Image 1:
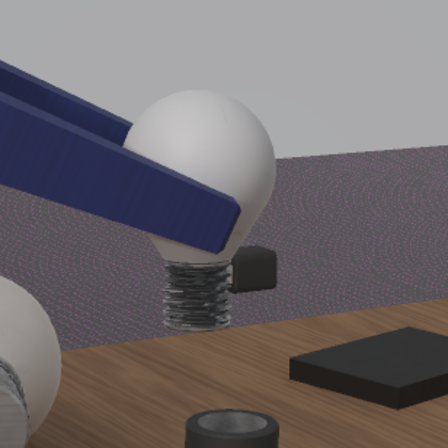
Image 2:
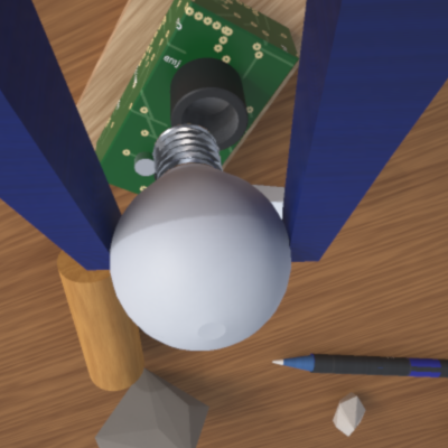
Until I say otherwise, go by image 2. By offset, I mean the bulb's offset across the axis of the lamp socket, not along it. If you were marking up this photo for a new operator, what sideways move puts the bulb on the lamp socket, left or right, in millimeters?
Right, 6 mm
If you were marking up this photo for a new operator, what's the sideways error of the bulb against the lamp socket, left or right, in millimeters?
Left, 6 mm
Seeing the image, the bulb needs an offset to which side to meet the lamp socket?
The right
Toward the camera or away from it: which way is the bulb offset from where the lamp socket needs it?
Toward
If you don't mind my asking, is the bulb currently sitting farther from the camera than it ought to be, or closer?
closer
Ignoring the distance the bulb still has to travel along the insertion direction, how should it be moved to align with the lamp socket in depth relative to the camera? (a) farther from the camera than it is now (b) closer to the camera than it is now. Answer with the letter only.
a
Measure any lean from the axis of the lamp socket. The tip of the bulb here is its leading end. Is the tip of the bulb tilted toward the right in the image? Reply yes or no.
no
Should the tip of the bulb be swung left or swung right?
It should be swung right.
